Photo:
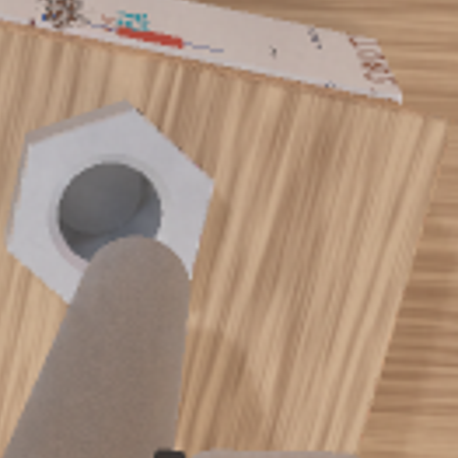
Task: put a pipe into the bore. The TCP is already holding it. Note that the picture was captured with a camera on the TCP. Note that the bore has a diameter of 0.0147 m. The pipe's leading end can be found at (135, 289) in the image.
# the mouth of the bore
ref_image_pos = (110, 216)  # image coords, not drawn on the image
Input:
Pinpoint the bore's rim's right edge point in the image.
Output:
(163, 216)
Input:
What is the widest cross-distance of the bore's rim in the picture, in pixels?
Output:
106 px
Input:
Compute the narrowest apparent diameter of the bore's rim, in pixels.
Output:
102 px
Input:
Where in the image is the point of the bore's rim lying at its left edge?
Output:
(58, 216)
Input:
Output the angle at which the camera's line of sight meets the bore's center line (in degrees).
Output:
12°
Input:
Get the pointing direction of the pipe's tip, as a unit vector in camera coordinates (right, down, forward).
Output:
[0.17, -0.27, 0.95]
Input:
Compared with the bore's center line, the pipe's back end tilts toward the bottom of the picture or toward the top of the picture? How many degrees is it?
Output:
0°
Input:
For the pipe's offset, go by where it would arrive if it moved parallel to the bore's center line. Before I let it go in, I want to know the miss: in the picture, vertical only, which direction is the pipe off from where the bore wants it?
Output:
Down
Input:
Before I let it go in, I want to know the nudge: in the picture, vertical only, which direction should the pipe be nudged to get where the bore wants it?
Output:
Up
